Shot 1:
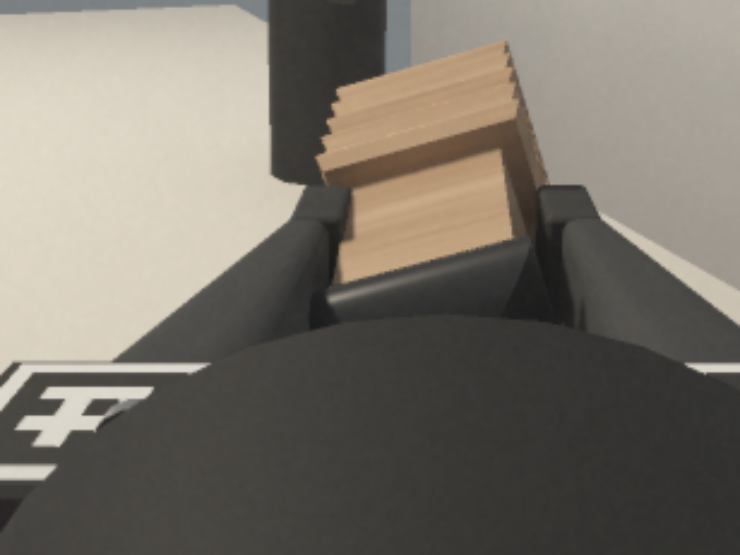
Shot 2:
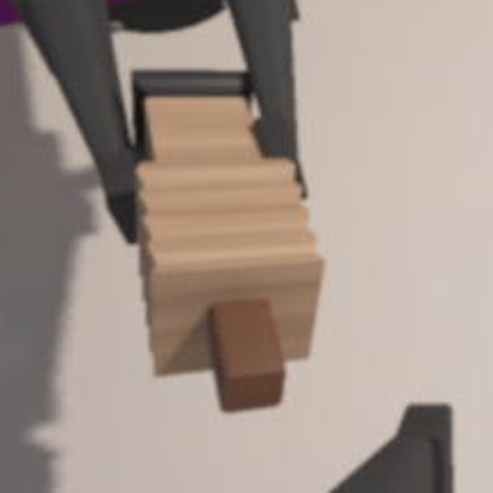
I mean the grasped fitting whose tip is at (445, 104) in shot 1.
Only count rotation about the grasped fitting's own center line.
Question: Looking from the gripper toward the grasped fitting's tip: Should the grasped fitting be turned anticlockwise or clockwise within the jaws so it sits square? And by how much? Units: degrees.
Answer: 17° clockwise

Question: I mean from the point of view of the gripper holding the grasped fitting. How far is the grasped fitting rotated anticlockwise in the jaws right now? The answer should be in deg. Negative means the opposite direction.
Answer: 17

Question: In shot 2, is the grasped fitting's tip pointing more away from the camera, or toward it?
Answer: Toward

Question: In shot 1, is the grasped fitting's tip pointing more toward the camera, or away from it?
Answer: Away
